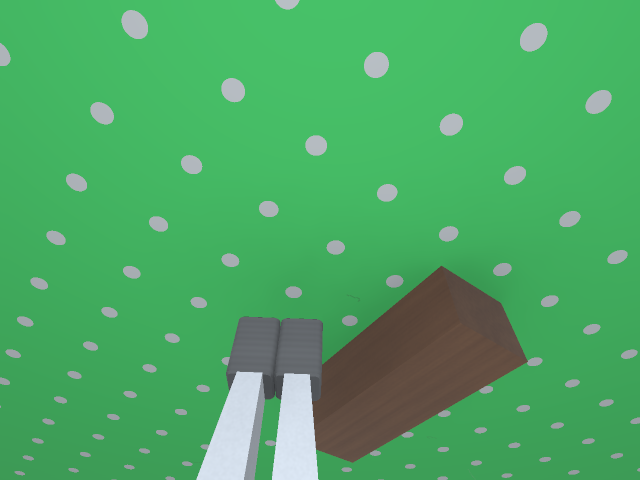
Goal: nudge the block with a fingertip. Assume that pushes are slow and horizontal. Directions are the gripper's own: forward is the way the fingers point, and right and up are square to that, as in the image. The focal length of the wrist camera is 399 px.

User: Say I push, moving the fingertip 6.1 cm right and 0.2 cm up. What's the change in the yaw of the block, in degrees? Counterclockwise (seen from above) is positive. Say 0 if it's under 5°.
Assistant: -29

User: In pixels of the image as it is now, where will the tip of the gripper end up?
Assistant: (506, 333)

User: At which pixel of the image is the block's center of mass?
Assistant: (391, 375)
